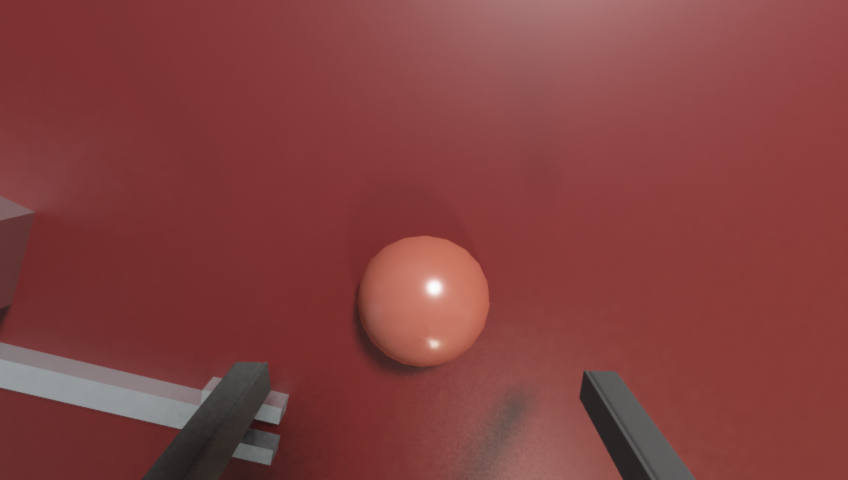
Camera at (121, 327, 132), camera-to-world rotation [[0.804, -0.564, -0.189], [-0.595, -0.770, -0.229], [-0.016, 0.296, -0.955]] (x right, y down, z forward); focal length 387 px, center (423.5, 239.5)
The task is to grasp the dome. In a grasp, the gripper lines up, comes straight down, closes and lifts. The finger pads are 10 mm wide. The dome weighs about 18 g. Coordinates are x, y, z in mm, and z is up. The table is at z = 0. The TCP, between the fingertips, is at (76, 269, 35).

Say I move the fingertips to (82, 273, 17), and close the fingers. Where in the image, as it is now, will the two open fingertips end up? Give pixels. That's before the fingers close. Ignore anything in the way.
(295, 326) and (570, 333)

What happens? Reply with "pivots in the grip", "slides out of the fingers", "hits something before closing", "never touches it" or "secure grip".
slides out of the fingers

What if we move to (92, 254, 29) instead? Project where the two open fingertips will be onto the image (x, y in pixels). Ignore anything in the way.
(346, 374) and (643, 381)
